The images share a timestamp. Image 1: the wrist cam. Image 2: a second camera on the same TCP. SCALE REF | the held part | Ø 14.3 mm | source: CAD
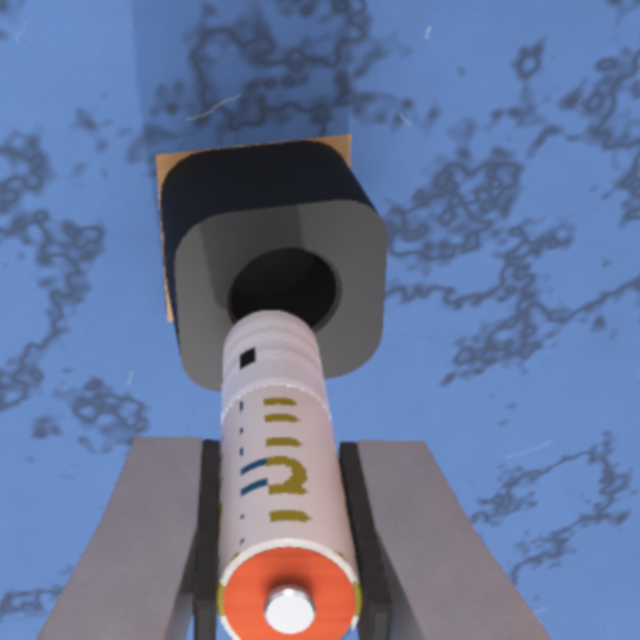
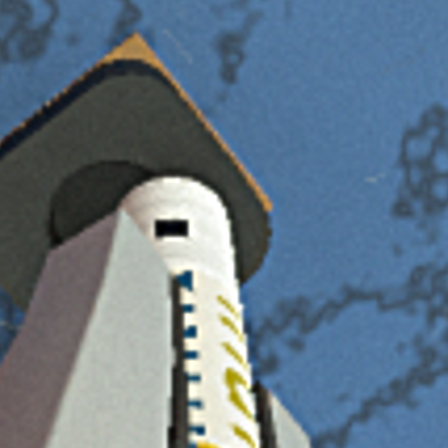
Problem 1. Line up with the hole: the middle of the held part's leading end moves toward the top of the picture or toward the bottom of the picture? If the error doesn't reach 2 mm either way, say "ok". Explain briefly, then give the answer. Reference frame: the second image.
Tip at (170, 228), hole at (113, 229)
Gap along the axis ≈ 4.7 mm
Pushed straight in, it lands at (167, 218)
Its miss has a component of 9.7 px toward the top of the picture
Scale that way ≈ 7.58 px/mm
Offset = 9.7 / 7.58 = 1.3 mm
So: ok
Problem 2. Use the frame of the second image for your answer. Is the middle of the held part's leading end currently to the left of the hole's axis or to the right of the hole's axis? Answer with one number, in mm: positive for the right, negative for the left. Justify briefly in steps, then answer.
Tip at (170, 228), hole at (113, 229)
Gap along the axis ≈ 4.7 mm
Pushed straight in, it lands at (167, 218)
Its miss has a component of 54.1 px to the right
Scale that way ≈ 7.81 px/mm
Offset = 54.1 / 7.81 = 6.9 mm
So: 6.9
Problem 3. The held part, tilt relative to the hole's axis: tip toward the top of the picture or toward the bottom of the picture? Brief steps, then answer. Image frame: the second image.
Tip at (170, 228)
10 mm back along its center line: (172, 269)
If it were straight, that would be at (176, 249)
The difference has a component of 21.1 px toward the bottom of the picture
At about 8.31 px/mm, that's 21.1 / 8.31 = 2.5 mm
Its tail end leans asin(2.5 / 10) = 14° that way, so its tip points toward the top of the picture
So: up
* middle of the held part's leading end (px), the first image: (270, 352)
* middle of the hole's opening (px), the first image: (284, 297)
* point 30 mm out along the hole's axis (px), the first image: (340, 440)
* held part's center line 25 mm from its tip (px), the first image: (278, 451)
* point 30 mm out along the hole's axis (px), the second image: (120, 301)
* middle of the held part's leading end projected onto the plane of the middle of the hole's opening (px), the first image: (264, 332)
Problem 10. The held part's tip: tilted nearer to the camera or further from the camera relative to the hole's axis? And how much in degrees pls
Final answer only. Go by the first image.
13° further
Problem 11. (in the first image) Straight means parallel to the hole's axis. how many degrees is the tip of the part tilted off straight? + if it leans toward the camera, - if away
-13°
